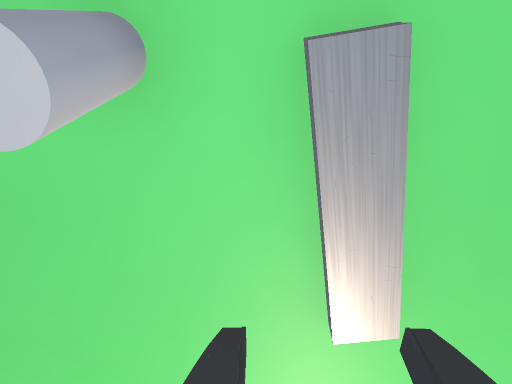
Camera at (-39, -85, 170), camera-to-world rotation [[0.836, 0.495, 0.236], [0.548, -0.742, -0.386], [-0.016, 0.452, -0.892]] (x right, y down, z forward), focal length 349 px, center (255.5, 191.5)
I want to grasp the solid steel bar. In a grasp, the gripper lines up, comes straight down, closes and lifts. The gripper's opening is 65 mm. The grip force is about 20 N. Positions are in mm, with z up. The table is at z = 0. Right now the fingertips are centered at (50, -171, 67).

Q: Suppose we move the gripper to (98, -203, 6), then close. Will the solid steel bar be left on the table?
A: Yes.
